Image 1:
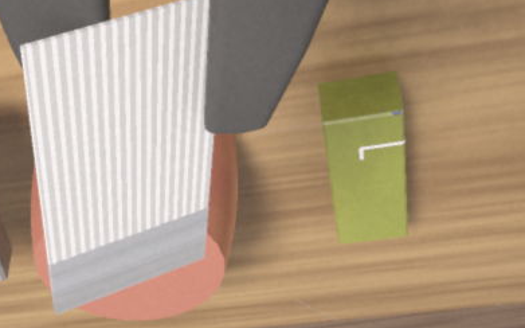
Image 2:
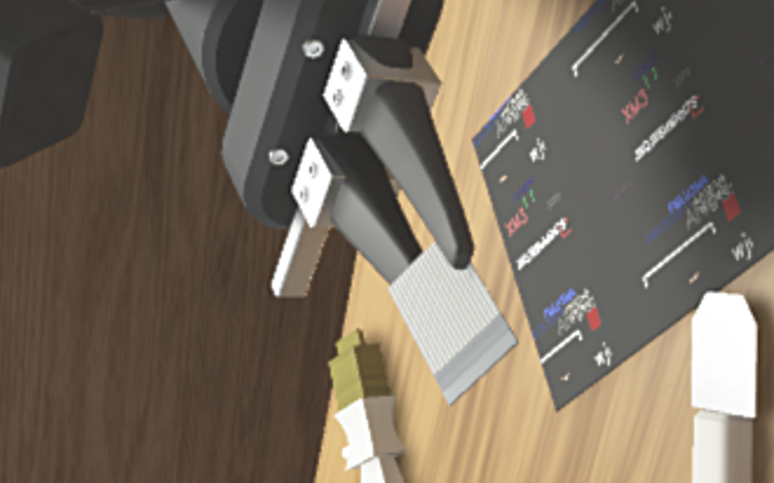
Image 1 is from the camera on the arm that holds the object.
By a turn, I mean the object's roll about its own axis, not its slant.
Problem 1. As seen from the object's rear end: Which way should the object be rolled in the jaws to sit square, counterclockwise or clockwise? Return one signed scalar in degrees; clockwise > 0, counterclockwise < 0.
27.1
